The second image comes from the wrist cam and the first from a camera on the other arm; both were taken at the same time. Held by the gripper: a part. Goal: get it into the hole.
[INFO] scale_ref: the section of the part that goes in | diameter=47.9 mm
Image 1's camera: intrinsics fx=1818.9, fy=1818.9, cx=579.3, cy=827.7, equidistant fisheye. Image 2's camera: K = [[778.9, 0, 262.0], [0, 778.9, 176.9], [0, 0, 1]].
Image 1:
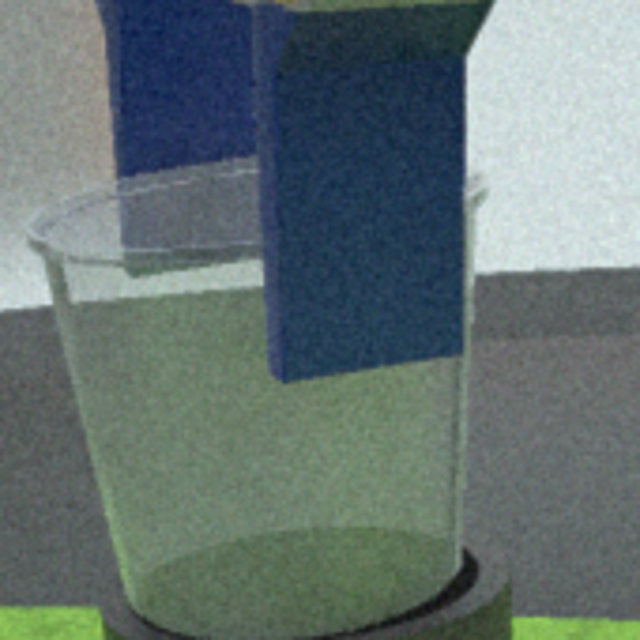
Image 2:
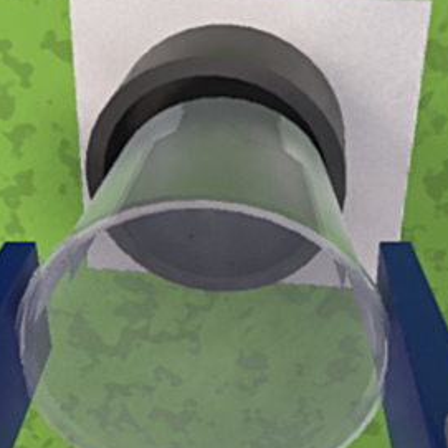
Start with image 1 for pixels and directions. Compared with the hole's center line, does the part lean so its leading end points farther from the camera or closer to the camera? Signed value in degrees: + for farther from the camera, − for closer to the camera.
+4

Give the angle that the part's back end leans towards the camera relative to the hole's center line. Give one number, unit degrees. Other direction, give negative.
+4

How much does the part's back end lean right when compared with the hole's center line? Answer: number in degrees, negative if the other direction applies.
-1

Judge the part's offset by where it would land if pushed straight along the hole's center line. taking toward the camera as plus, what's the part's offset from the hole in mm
+2 mm
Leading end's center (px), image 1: [293, 568]
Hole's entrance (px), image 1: [304, 580]
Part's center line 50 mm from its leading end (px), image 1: [258, 225]
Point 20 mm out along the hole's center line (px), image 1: [292, 446]
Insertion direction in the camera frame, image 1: [0.03, 0.89, 0.45]
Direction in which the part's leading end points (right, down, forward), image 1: [0.03, 0.85, 0.52]
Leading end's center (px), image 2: [221, 196]
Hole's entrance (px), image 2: [214, 182]
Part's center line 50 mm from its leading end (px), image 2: [206, 345]
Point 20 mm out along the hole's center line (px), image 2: [202, 227]
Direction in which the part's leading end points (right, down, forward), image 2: [0.01, -0.48, 0.88]
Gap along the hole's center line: 3 mm
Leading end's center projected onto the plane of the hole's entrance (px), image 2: [223, 191]
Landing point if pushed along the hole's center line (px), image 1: [295, 586]

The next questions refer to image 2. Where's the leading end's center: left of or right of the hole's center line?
Right

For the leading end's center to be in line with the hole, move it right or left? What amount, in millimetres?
Left, 2 mm

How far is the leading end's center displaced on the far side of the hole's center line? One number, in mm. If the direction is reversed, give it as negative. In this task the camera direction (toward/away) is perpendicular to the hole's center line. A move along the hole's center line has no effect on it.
+2

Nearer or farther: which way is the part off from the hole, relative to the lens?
Farther
